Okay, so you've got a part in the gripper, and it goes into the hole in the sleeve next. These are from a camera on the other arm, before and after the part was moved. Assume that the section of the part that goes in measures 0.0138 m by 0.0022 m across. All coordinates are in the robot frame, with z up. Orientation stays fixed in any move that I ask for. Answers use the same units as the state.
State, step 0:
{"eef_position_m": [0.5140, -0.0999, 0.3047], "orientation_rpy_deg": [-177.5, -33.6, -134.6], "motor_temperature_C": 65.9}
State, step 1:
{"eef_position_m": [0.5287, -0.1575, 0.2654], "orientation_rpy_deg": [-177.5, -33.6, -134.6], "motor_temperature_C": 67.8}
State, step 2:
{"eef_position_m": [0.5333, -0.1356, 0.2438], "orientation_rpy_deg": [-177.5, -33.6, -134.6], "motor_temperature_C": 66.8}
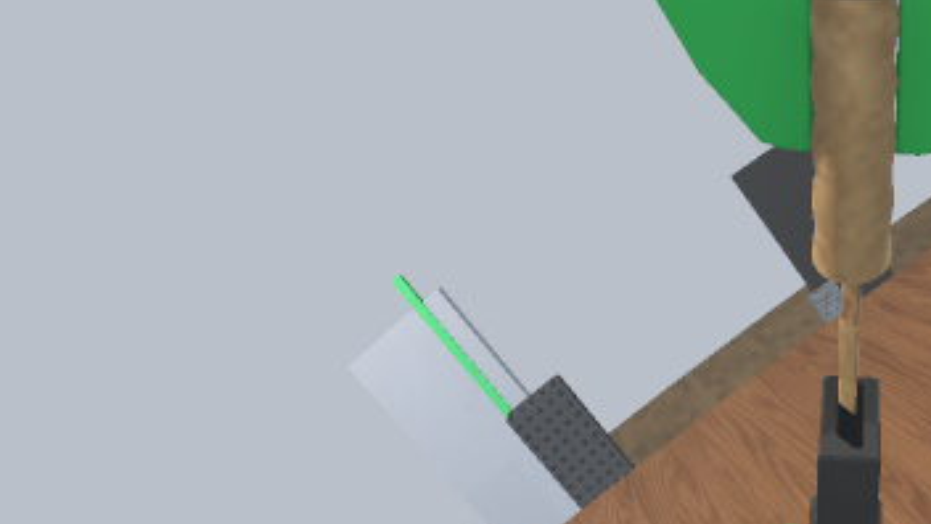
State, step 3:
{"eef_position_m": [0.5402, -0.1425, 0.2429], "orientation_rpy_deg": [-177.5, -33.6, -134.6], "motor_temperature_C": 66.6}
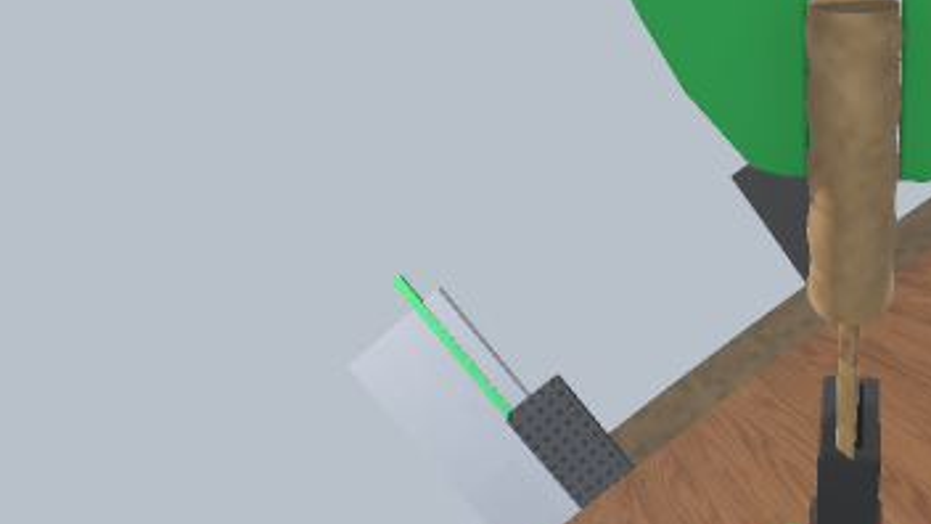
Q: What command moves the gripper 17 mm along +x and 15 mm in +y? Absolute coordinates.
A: [0.5572, -0.1275, 0.2429]
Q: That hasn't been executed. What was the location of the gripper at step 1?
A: [0.5287, -0.1575, 0.2654]
